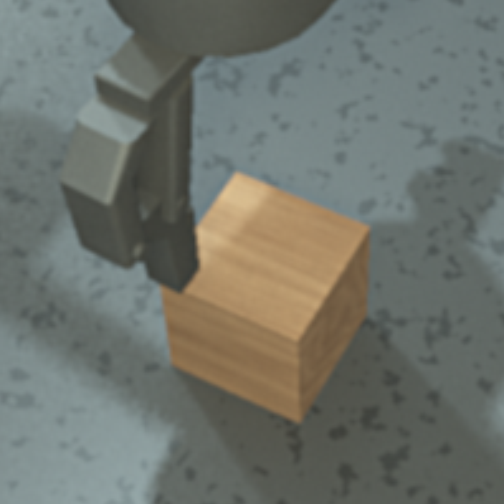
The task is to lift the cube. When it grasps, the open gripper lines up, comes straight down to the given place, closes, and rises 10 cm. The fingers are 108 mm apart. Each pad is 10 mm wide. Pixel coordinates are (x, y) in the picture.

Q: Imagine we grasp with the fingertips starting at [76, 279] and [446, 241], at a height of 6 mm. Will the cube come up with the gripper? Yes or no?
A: No
